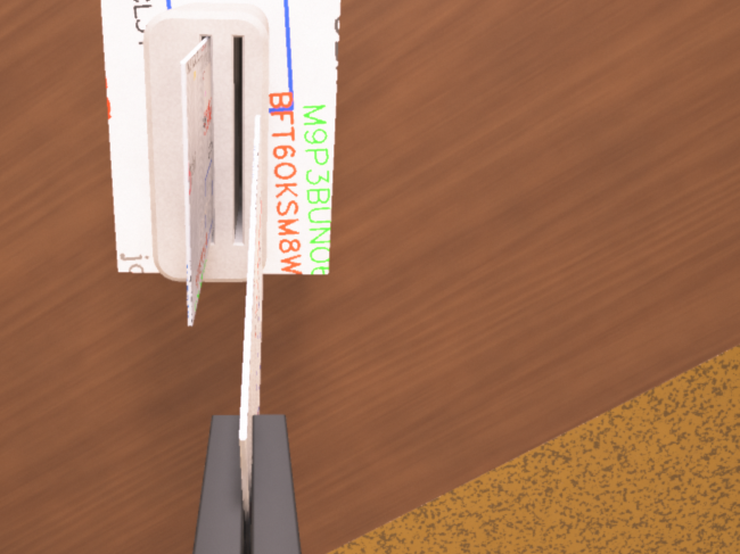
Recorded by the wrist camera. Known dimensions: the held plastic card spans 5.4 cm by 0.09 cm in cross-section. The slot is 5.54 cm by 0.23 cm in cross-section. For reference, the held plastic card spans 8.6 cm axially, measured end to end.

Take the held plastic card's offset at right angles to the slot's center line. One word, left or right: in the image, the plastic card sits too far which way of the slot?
right

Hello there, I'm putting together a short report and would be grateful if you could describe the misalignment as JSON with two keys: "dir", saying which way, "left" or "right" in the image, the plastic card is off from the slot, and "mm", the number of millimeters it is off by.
{"dir": "right", "mm": 6}

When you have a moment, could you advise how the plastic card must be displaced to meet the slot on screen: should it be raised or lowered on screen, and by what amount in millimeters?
Raised, 13 mm

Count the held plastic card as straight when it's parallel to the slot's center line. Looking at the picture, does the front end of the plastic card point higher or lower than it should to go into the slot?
higher

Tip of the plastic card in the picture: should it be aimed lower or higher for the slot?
lower

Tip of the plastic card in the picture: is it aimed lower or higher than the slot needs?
higher
